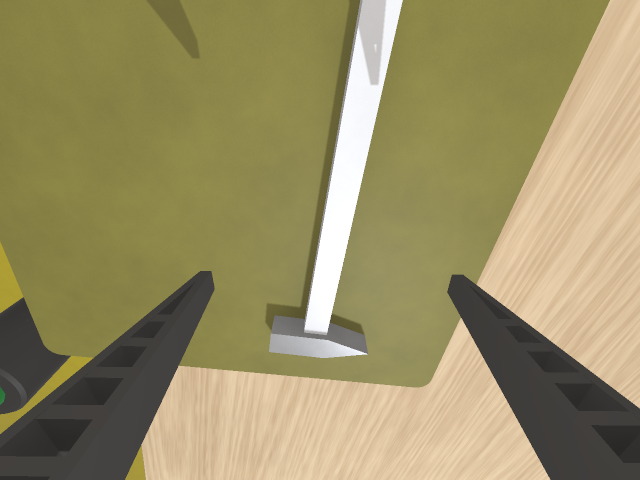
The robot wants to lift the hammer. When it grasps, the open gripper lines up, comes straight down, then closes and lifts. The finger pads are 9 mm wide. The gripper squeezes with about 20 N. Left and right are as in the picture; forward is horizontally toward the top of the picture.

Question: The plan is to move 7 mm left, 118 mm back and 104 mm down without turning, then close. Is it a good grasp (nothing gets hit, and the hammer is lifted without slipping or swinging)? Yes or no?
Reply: Yes
